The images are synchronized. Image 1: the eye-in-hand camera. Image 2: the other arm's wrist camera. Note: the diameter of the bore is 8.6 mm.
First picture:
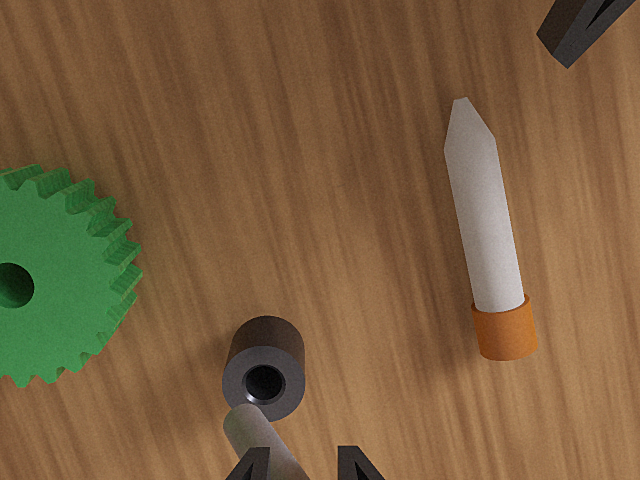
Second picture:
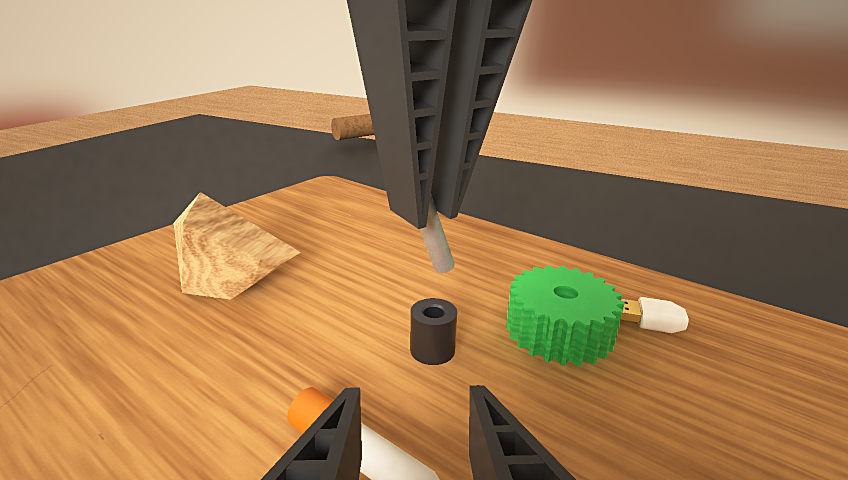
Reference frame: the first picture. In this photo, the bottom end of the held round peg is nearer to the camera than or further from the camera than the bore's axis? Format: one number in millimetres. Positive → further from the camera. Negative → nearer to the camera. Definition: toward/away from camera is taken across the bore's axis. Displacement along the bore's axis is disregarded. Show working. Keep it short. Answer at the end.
The first picture: tip at (243, 422), bore at (263, 384)
The second picture: tip at (444, 265), bore at (433, 310)
Let g be the gap along the axis, d the offset away from the first picture's camera, and s the offset to the right in the first picture
s ≈ -3.2 mm
In the first picture it looks 7.8 mm out along the axis: 0.44 g + 0.9 d + 0.02 s = 7.8
In the second picture it looks 17.7 mm out along the axis: 0.83 g + 0.48 d - 0.3 s = 17.7
Solving: g = 21.1 mm, d = -1.6 mm
Final answer: -1.6

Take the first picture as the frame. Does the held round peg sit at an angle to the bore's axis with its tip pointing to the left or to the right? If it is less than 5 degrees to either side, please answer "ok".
Left
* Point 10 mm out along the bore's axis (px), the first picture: (261, 405)
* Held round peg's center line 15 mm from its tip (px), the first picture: (268, 461)
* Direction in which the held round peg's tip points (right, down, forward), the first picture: [-0.40, -0.23, 0.89]
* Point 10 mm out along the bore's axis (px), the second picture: (434, 290)
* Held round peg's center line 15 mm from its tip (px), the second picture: (434, 237)
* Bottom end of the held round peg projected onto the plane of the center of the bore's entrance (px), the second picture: (442, 310)
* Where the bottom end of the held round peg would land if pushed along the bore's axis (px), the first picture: (250, 376)

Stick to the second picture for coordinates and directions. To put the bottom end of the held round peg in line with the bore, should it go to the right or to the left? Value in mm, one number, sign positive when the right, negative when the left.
-3.5
